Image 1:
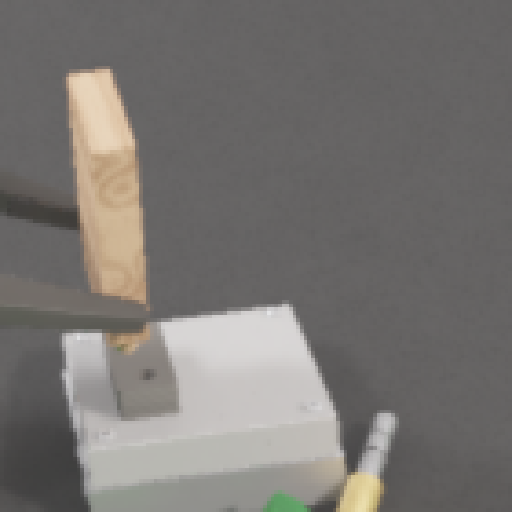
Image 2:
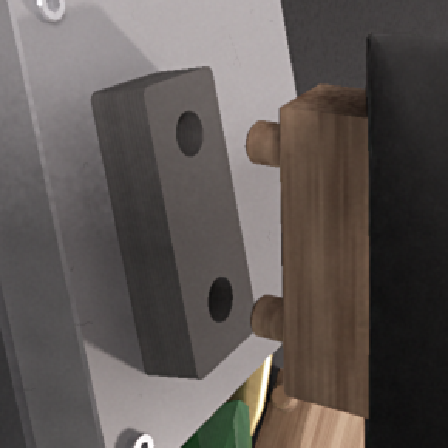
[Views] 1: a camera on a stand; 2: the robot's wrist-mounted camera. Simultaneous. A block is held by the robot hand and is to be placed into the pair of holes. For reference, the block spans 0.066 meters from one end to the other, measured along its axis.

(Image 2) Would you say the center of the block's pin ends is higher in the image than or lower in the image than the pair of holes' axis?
Lower
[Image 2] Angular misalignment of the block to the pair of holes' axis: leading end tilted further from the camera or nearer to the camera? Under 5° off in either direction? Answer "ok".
ok
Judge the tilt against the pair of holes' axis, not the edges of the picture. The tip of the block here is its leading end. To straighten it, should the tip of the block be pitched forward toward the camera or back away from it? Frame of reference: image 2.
The tip should be pitched back away from the camera.
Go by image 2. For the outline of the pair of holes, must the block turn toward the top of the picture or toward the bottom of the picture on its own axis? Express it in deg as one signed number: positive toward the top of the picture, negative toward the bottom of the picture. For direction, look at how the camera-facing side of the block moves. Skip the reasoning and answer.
2
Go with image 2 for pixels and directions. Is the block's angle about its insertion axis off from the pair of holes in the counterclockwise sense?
Yes.
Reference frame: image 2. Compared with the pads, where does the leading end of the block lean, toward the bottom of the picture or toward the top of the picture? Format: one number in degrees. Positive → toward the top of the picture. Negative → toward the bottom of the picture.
0
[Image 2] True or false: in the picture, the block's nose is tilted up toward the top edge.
True
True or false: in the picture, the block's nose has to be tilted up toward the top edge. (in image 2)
False
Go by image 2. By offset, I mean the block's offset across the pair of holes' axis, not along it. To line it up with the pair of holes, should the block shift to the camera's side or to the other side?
the other side
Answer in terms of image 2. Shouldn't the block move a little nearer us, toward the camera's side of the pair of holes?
No
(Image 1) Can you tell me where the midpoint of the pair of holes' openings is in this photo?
[139, 355]
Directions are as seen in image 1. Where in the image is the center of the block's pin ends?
[118, 322]
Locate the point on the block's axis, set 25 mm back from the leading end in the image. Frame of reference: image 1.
[112, 245]
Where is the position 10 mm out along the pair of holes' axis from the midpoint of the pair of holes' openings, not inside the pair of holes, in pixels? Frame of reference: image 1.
[135, 322]
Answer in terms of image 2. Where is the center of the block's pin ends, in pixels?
[256, 229]
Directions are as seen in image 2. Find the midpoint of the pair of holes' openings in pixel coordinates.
[205, 217]
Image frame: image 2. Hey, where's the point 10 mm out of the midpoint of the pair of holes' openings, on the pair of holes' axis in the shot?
[267, 216]
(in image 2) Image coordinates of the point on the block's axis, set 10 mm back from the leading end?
[326, 243]
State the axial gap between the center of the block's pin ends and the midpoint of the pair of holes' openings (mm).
10.8
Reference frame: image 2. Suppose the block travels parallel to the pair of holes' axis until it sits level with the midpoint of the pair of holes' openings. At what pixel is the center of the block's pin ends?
[187, 230]
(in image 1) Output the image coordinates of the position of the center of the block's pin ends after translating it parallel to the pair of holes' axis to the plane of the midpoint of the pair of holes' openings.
[122, 358]
